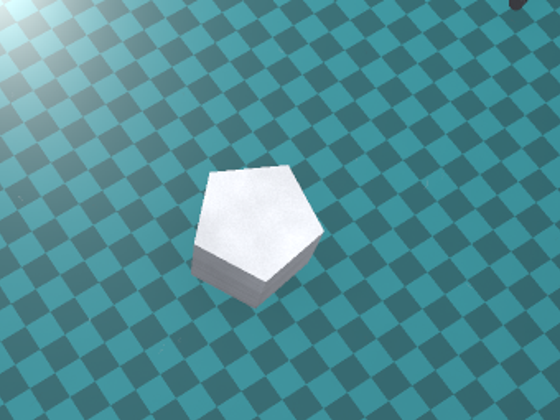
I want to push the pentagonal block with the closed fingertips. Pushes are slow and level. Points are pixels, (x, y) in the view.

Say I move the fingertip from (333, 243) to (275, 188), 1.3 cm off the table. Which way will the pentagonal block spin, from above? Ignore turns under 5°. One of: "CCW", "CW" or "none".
CCW
